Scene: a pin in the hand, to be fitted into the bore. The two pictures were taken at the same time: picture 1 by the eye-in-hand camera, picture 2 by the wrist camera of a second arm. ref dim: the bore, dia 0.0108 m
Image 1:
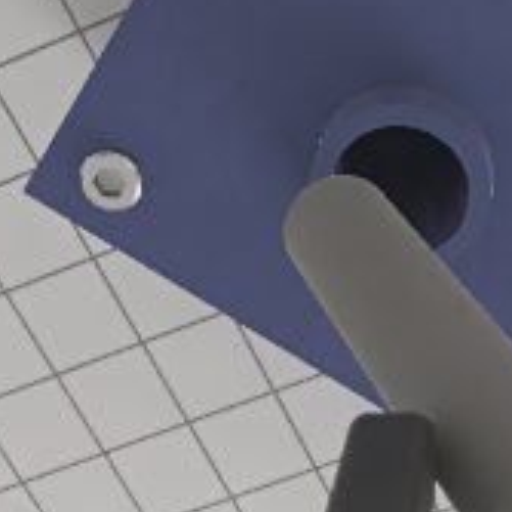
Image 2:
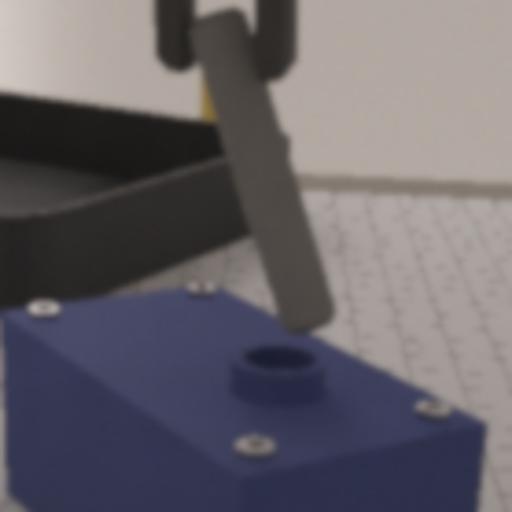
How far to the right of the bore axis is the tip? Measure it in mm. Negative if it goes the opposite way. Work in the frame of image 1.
-4
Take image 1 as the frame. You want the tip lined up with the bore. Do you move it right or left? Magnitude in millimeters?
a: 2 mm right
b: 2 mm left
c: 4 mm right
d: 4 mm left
c
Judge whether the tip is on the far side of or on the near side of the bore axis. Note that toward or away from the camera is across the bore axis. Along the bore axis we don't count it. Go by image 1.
far side
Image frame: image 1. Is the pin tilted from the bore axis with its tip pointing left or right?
left
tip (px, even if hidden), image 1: [334, 223]
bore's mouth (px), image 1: [400, 193]
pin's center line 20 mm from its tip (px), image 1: [417, 332]
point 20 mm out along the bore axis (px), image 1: [378, 299]
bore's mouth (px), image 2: [279, 358]
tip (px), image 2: [312, 328]
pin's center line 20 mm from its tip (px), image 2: [270, 192]
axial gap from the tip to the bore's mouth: 5 mm
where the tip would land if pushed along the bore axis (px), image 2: [310, 362]
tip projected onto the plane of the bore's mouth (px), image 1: [341, 198]
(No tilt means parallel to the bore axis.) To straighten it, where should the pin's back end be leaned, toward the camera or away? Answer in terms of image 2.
It should be leaned toward the camera.
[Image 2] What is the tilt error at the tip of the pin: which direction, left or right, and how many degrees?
Right, 20°
